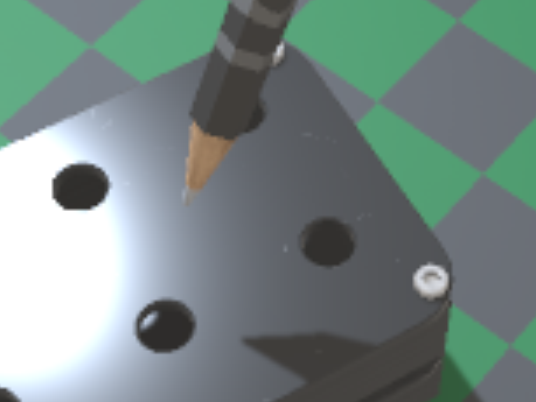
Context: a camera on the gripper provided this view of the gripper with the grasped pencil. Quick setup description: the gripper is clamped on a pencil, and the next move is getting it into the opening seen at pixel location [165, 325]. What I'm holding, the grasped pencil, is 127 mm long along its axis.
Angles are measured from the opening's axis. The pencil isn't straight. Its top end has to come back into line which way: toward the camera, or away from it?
toward

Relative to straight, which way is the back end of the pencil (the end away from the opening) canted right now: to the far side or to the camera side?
Far side

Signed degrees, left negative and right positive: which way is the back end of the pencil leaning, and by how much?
+25.6°

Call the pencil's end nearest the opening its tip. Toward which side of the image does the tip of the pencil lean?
Left

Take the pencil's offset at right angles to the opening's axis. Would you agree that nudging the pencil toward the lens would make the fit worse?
No

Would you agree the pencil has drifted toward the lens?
No

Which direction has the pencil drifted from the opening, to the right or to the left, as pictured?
It has drifted to the right.

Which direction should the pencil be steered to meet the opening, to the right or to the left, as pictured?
It should be steered to the left.
